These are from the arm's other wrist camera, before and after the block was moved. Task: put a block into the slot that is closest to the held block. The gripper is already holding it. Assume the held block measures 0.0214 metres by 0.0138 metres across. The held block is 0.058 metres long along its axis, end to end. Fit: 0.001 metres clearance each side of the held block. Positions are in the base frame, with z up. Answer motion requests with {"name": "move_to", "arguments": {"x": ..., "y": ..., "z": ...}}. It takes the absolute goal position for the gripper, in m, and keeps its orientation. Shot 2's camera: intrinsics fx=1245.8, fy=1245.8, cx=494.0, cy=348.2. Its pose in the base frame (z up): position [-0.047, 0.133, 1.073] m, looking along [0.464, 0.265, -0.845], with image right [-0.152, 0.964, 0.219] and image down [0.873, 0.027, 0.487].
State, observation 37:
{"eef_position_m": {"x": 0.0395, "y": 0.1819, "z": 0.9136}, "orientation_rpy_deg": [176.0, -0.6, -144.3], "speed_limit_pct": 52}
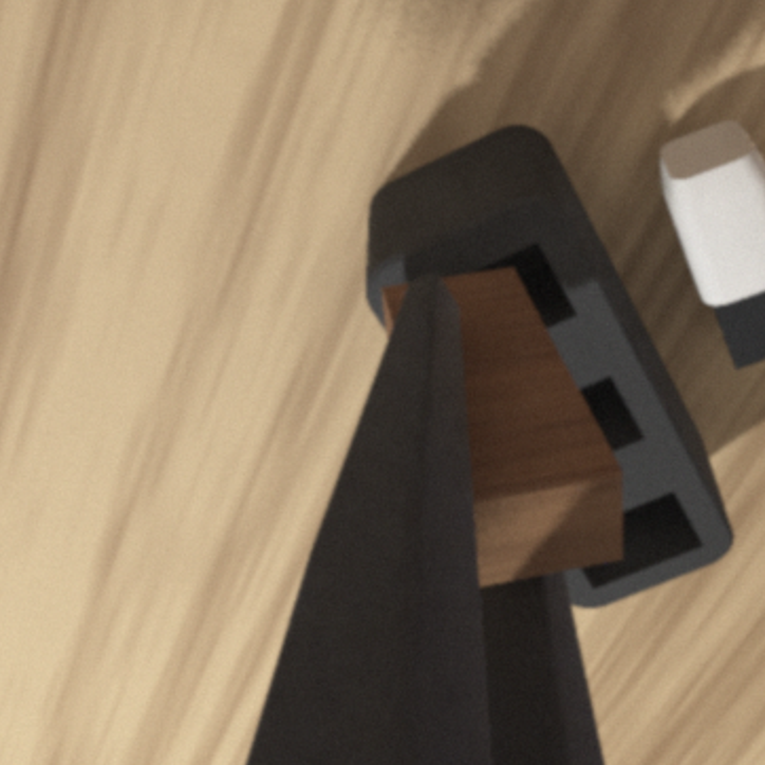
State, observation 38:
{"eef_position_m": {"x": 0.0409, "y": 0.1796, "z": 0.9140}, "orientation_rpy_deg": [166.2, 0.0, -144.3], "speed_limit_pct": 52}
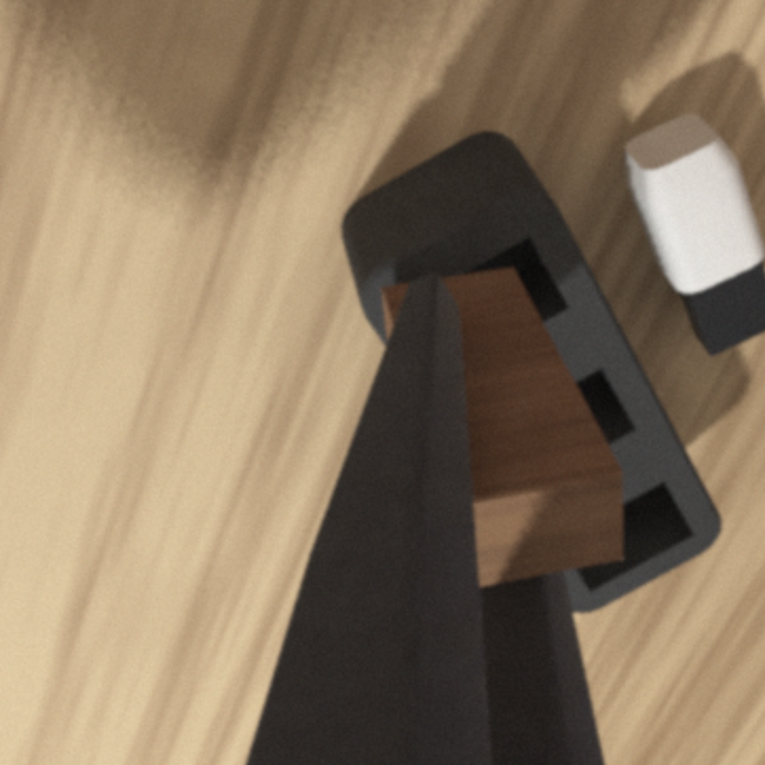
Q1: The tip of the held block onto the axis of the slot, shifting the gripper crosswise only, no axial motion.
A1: {"name": "move_to", "arguments": {"x": 0.0419, "y": 0.1873, "z": 0.9140}}

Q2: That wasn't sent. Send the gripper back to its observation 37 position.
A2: {"name": "move_to", "arguments": {"x": 0.0395, "y": 0.1819, "z": 0.9136}}
